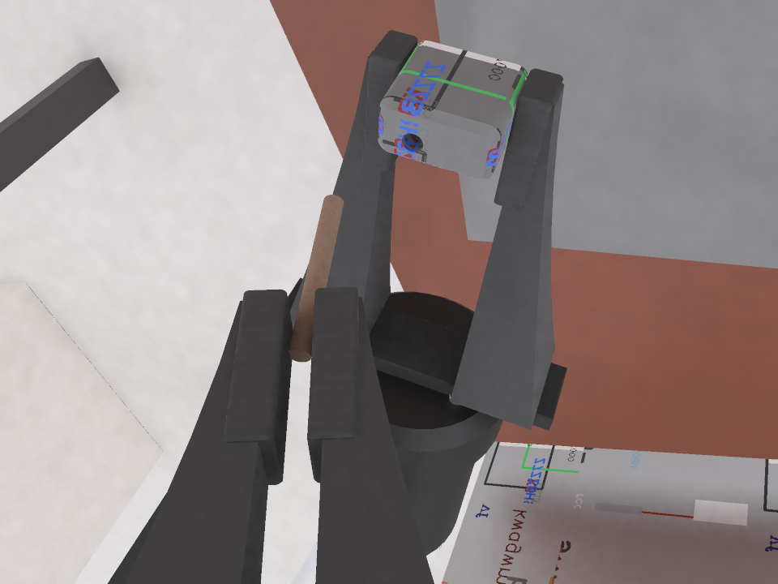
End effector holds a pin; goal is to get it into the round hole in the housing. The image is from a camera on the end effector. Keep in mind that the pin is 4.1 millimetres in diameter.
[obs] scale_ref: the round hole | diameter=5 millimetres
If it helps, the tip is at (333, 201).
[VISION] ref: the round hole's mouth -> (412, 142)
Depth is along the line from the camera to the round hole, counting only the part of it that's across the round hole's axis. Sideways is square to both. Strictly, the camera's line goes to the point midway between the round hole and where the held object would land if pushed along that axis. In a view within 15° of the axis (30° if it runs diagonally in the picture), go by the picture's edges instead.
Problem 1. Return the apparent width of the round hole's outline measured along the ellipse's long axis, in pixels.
23 px
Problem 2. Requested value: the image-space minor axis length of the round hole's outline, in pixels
17 px
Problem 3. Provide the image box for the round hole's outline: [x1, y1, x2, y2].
[401, 133, 423, 152]
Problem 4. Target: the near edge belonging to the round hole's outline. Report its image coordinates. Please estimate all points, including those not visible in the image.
(417, 135)
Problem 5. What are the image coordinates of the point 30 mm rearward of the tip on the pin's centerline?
(306, 323)
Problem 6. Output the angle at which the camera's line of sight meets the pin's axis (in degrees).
47.8 deg
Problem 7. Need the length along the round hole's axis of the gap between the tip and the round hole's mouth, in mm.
23.1 mm
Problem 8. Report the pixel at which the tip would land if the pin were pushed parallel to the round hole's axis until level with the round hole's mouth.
(375, 134)
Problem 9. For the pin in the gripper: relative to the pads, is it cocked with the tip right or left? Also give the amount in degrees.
Right, 8.6 deg
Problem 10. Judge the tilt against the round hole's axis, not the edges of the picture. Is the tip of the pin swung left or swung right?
It's swung left.
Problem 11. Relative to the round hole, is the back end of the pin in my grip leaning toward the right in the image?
Yes
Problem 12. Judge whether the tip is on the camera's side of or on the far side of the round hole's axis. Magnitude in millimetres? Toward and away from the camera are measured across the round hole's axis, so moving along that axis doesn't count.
Far side, 3.5 mm
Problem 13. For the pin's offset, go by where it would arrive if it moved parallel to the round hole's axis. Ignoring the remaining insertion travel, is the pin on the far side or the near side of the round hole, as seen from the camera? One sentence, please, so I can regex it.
It is on the far side.
